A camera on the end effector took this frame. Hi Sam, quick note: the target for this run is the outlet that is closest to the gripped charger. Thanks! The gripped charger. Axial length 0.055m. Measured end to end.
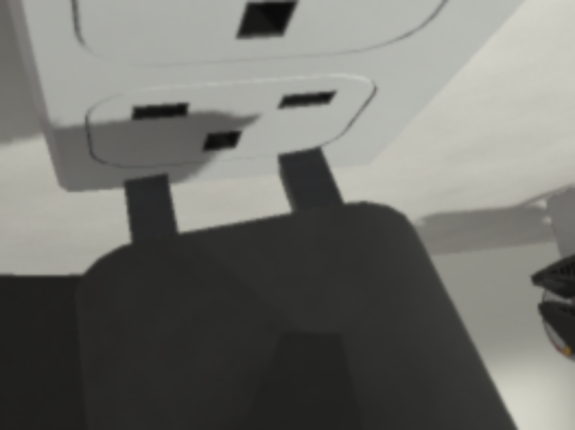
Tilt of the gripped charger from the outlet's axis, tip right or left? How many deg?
left, 5 degrees
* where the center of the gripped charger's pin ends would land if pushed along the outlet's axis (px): (215, 123)
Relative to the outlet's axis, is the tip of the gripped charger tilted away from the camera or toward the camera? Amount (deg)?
away, 33 degrees
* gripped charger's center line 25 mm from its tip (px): (266, 351)
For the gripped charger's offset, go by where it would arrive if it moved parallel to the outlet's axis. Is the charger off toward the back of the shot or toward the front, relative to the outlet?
Toward the front
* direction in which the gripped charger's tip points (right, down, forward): [-0.29, -0.50, 0.81]
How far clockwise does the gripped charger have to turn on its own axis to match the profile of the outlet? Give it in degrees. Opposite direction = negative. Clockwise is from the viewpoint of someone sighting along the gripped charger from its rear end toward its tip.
6
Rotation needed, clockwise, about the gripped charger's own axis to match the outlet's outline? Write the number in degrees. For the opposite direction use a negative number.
6
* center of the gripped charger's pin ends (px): (229, 218)
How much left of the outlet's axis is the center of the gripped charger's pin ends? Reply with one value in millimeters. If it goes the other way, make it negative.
2
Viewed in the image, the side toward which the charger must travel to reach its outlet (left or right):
Right
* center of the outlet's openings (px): (227, 126)
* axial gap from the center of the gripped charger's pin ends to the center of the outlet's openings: 15 mm
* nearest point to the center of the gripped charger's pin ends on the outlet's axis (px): (240, 220)
